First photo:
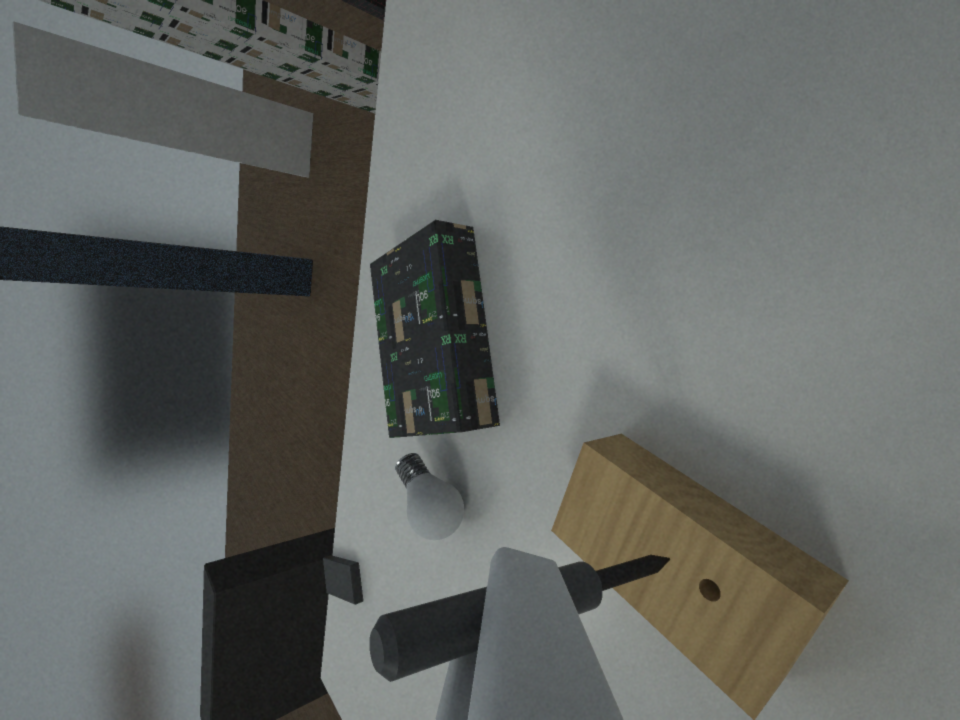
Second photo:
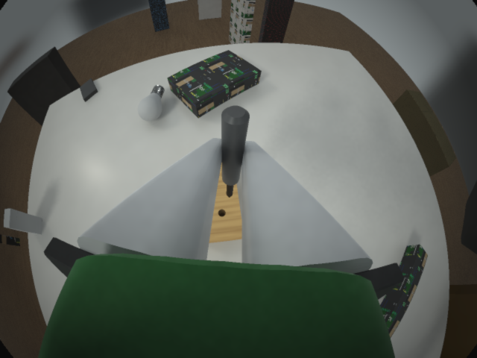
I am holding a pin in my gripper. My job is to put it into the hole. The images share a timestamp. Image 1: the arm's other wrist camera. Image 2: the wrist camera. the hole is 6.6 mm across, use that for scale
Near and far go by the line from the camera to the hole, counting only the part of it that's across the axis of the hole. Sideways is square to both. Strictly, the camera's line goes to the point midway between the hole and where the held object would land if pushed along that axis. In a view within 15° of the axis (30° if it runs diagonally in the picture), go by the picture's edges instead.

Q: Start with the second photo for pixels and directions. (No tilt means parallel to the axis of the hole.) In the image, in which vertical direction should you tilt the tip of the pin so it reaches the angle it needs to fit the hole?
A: Up
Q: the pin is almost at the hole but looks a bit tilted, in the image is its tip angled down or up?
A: its tip is angled down.
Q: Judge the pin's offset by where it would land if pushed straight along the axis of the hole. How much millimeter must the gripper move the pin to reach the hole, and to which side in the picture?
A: 6.0 mm to the left
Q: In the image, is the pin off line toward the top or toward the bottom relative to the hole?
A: Toward the top
